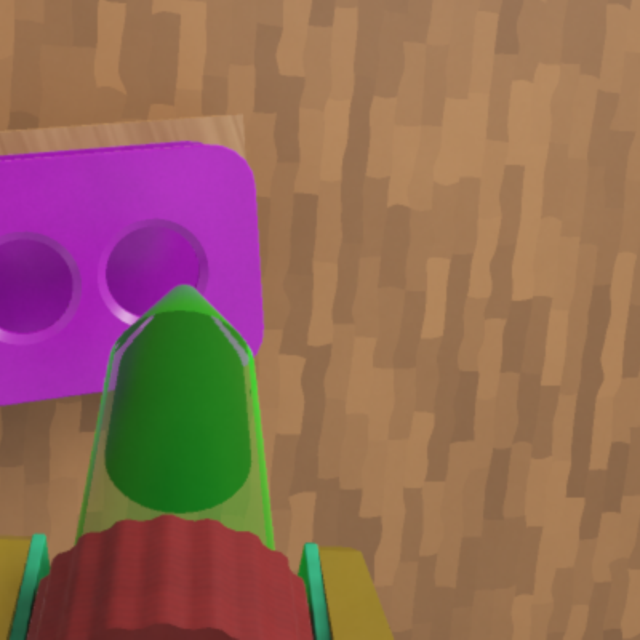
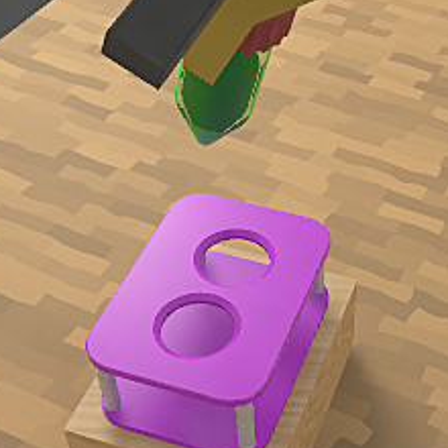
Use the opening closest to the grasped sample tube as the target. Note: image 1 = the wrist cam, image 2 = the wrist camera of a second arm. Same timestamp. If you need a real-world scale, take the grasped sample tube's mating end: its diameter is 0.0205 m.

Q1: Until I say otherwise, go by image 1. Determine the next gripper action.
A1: Tilt the grasped sample tube's tail end 10° to the right and 19° toward the top of the picture, pivoting on its tip. Shift the grasped sample tube 0.8 mm to the right and 6.1 mm toward the bottom of the picture. Then push it straight in.
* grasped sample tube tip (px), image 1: [184, 298]
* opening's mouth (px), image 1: [153, 274]
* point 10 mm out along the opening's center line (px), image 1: [159, 284]
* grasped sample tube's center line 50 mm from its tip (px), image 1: [173, 579]
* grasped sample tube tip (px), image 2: [205, 137]
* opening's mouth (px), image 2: [234, 257]
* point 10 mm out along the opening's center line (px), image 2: [233, 234]
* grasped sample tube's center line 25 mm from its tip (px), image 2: [218, 83]
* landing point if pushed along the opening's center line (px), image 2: [215, 253]
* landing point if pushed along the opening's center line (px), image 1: [150, 247]

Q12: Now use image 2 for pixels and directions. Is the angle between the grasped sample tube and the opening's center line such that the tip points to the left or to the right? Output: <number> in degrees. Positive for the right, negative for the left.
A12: -11

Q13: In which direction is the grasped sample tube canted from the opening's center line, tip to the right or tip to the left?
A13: left
